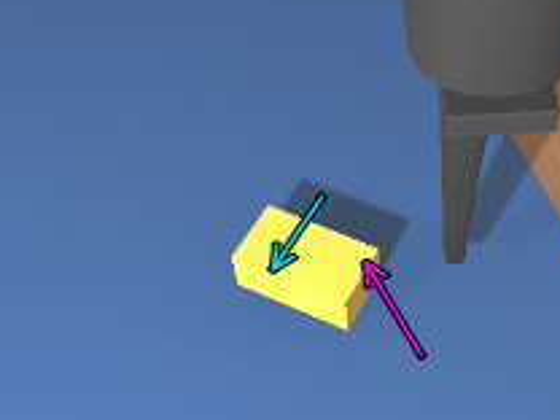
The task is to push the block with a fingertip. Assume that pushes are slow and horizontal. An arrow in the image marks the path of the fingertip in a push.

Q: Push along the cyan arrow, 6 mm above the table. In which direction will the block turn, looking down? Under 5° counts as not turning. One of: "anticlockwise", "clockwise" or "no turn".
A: anticlockwise
